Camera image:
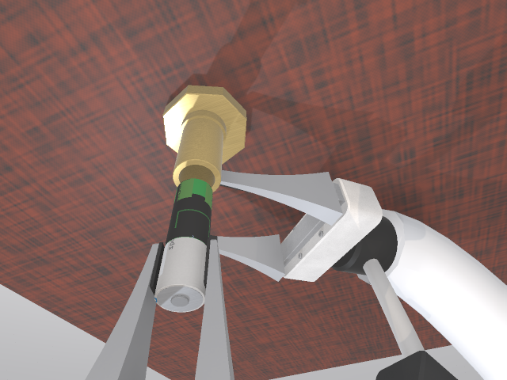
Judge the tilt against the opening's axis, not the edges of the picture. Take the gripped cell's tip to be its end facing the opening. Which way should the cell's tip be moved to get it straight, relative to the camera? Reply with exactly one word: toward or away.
toward

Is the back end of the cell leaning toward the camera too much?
Yes
